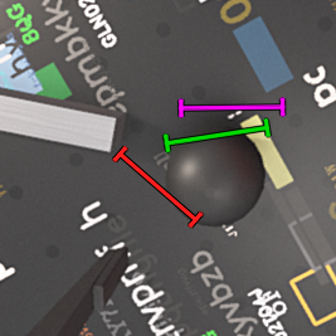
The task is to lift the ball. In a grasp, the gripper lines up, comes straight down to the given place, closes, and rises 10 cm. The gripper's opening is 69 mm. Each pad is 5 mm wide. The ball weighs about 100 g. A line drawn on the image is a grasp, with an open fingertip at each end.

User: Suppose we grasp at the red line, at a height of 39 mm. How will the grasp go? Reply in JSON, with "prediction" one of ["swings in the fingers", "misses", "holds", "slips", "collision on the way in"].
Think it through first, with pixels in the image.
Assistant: Open fingertips: (120, 154) and (195, 219)
Way in: a finger hits the ball at (196, 223).
Answer: {"prediction": "collision on the way in"}
